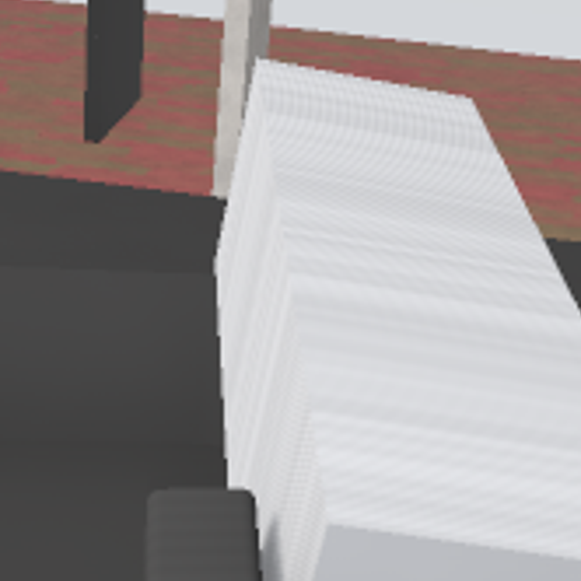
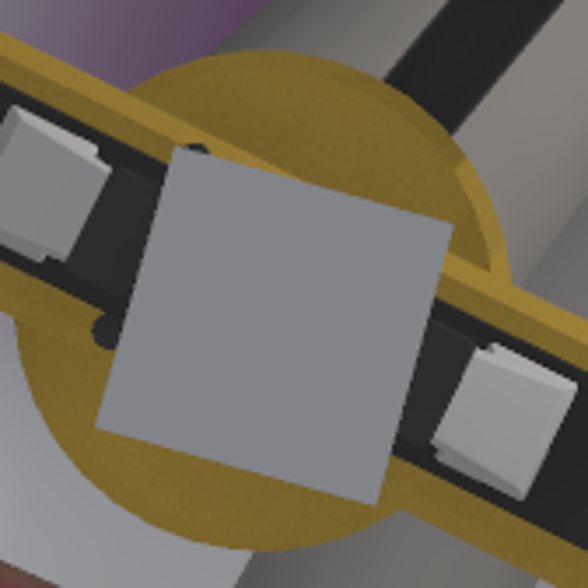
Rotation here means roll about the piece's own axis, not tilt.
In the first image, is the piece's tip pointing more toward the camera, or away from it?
away

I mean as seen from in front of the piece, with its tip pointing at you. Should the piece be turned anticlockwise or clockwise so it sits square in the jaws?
clockwise

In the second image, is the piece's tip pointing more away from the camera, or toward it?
toward
